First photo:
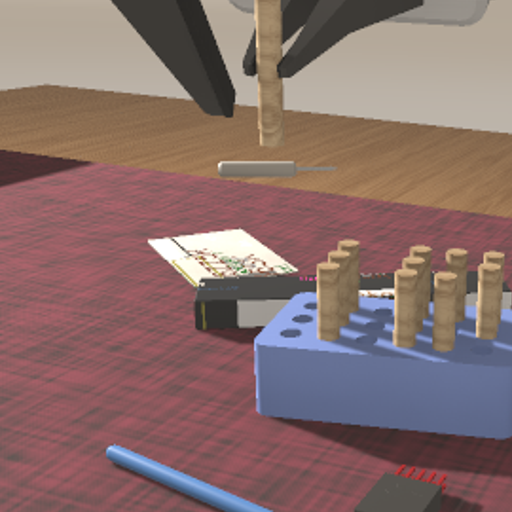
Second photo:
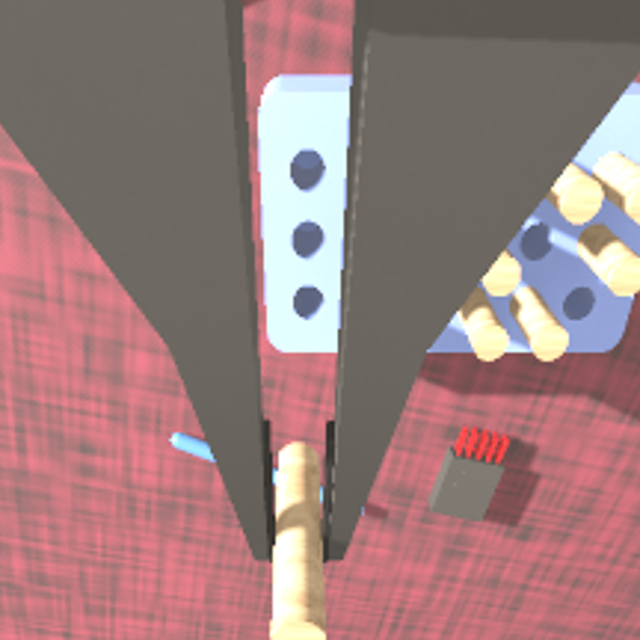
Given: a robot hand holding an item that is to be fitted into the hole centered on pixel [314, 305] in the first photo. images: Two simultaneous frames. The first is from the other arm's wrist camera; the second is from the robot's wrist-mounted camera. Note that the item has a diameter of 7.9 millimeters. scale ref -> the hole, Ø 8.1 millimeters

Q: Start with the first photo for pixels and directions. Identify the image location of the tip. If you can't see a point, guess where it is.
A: (272, 144)
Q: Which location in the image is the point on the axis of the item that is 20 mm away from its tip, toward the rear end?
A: (270, 82)
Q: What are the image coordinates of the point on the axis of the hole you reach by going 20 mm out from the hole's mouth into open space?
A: (313, 257)
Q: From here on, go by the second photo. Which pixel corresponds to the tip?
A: (298, 461)
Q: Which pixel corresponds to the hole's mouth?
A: (307, 170)
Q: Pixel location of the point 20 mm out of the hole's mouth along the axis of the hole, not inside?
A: (308, 191)
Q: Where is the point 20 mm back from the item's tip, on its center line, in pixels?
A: (298, 519)
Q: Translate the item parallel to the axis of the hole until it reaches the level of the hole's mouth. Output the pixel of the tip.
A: (298, 329)
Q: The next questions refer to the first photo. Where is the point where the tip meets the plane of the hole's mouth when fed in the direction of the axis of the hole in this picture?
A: (278, 339)
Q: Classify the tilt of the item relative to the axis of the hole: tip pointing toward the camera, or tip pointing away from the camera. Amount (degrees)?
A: 0°
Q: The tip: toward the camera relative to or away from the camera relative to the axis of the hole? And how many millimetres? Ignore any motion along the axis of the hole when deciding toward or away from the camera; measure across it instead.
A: 31.4 mm toward
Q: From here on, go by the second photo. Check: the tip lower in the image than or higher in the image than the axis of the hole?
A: lower
